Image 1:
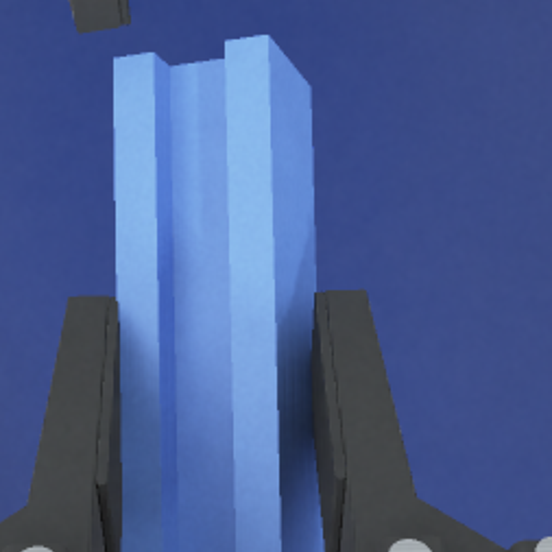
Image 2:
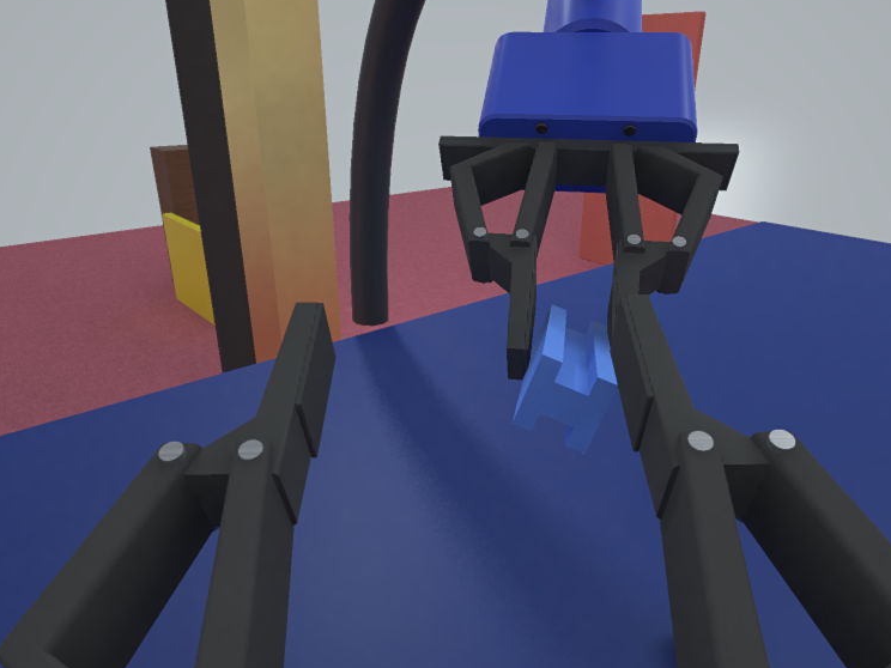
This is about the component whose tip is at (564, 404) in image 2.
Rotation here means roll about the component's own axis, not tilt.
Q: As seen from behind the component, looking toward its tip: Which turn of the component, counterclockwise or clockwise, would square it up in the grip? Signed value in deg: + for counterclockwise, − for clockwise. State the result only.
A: -19

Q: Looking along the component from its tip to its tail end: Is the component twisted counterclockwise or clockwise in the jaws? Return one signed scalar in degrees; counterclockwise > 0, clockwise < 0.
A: -19
